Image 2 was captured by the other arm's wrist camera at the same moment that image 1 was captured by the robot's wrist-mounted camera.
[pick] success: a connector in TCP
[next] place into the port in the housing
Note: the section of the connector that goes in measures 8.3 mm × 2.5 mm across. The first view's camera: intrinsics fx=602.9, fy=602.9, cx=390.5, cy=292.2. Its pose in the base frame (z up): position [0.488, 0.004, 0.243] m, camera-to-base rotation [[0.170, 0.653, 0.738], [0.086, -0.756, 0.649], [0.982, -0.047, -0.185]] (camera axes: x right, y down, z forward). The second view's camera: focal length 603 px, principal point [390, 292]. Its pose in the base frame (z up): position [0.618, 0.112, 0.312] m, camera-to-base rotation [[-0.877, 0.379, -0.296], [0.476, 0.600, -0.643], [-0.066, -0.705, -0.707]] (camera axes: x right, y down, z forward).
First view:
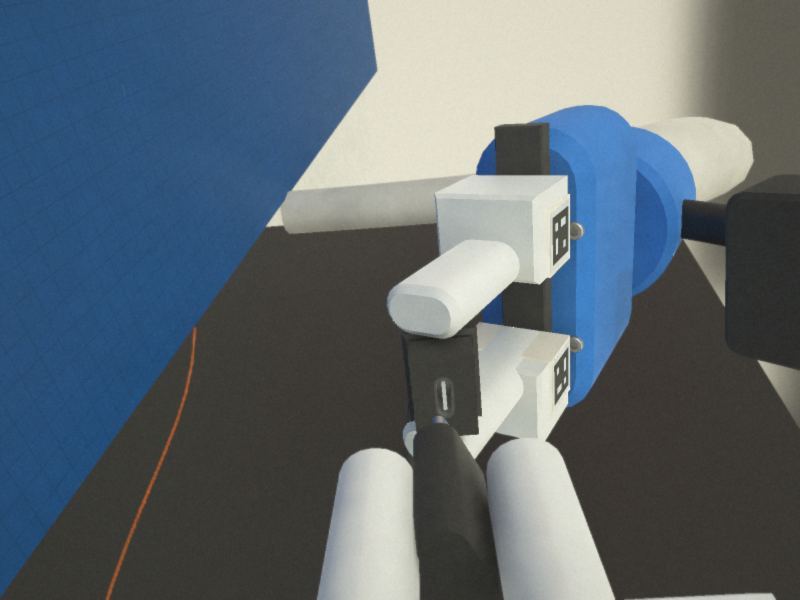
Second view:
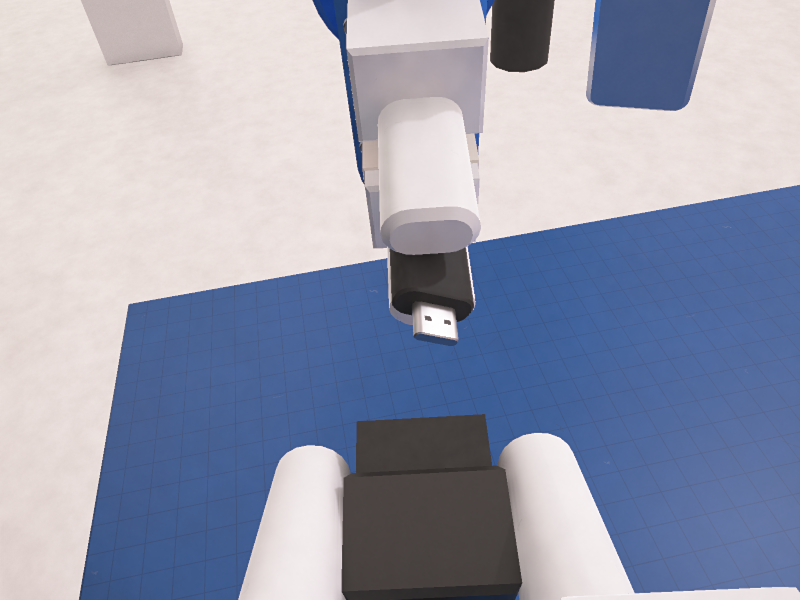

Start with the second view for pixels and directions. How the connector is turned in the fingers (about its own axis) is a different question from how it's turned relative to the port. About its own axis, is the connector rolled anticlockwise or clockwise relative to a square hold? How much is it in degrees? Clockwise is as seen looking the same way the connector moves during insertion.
24 degrees anticlockwise
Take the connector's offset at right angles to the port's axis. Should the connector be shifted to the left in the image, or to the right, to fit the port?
It should be shifted to the left.
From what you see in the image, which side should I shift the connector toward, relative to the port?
The left
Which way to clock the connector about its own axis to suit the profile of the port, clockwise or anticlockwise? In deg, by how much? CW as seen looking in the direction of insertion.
24 degrees clockwise
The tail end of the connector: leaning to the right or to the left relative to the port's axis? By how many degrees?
0 degrees
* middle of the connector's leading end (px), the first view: [446, 433]
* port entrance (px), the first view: [444, 397]
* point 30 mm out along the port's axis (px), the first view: [453, 498]
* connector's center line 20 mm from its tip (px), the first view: [453, 515]
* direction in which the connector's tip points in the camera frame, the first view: [0.04, -0.36, 0.93]
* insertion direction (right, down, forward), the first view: [0.04, -0.36, 0.93]
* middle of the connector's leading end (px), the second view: [436, 340]
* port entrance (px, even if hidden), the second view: [421, 436]
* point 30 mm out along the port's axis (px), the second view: [412, 285]
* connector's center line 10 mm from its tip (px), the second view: [432, 294]
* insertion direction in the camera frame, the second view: [0.03, 0.79, -0.62]
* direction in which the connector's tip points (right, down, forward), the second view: [0.03, 0.79, -0.62]
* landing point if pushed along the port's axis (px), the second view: [444, 435]
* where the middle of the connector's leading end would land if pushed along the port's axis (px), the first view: [442, 382]
